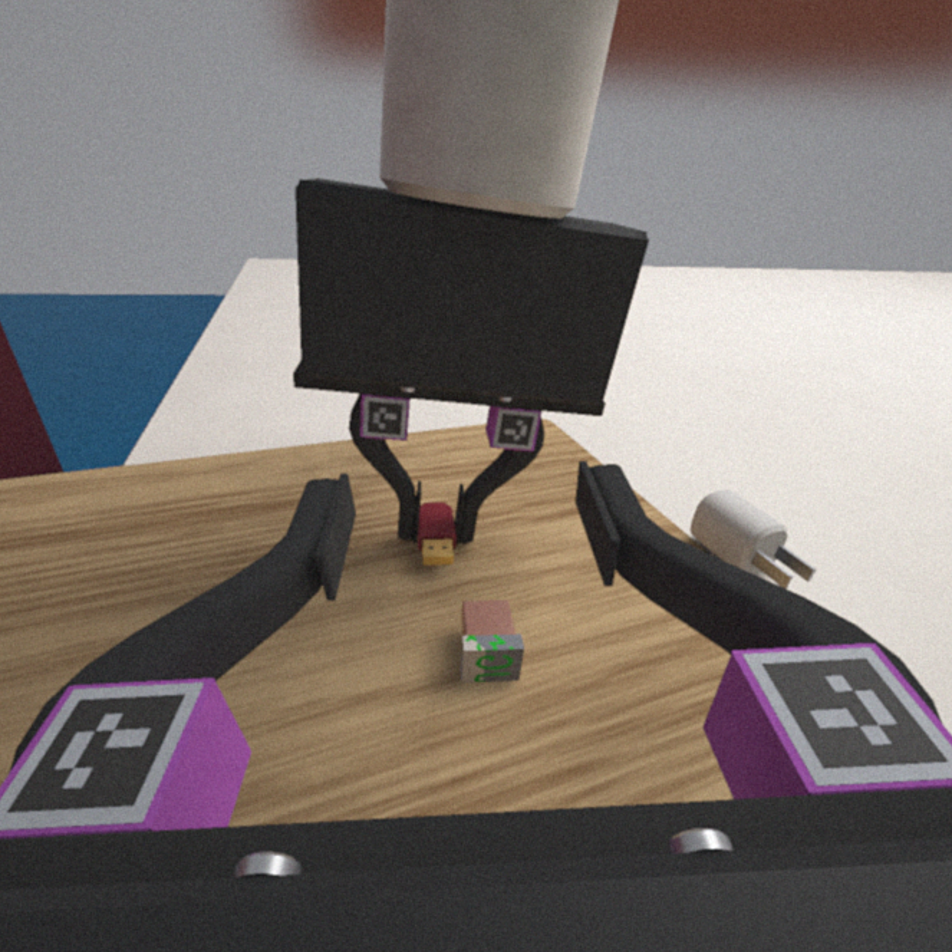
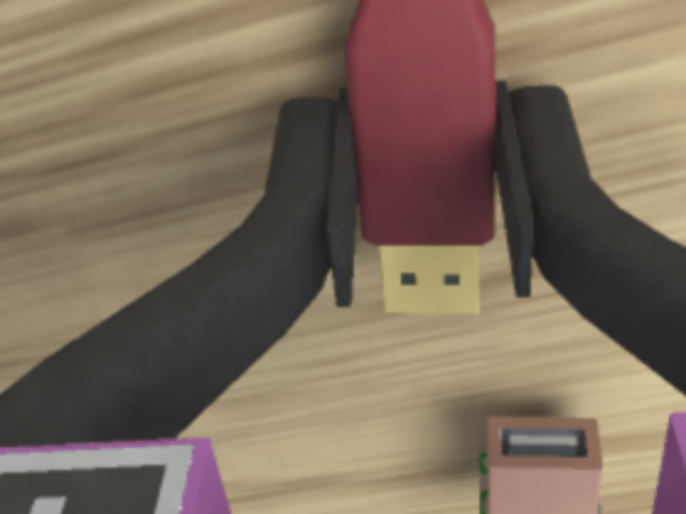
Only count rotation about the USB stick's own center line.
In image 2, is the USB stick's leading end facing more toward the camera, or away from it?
Away
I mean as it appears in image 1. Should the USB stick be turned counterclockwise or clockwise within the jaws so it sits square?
Clockwise
